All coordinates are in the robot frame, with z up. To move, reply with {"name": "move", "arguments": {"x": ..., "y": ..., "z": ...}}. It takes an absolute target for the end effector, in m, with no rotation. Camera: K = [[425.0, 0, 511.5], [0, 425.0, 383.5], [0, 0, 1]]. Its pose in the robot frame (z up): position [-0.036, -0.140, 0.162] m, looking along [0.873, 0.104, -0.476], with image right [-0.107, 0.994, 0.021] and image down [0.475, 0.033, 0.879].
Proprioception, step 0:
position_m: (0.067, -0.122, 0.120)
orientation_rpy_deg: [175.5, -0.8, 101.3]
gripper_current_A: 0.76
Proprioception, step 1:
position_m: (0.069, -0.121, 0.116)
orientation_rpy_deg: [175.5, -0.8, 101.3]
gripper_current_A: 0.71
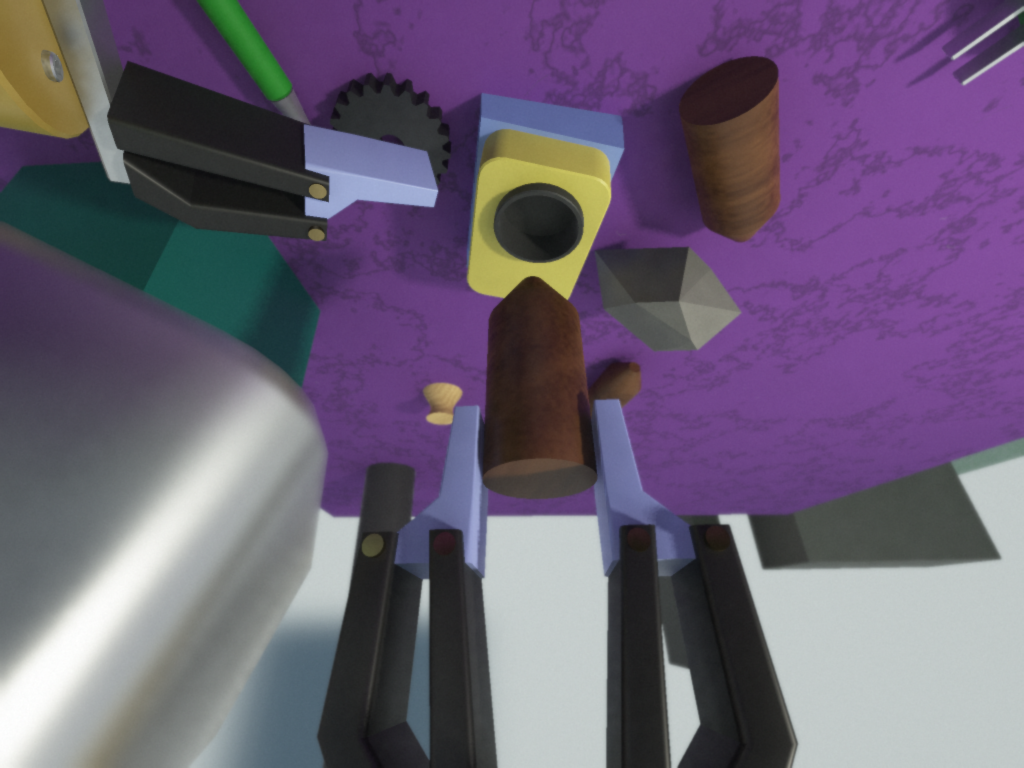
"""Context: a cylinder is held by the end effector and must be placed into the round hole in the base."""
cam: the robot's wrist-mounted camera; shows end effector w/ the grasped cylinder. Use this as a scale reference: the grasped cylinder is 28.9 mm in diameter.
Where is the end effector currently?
(0.069, -0.121, 0.116)

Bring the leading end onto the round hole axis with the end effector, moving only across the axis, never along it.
{"name": "move", "arguments": {"x": 0.068, "y": -0.121, "z": 0.116}}
